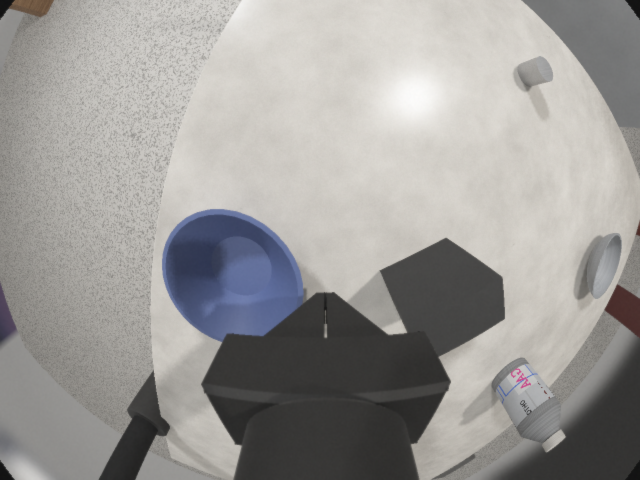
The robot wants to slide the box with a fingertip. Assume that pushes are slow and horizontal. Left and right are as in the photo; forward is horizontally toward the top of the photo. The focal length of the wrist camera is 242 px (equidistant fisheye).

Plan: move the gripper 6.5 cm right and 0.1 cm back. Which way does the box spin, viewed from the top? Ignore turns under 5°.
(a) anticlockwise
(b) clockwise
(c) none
c

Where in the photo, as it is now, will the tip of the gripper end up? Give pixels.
(423, 298)
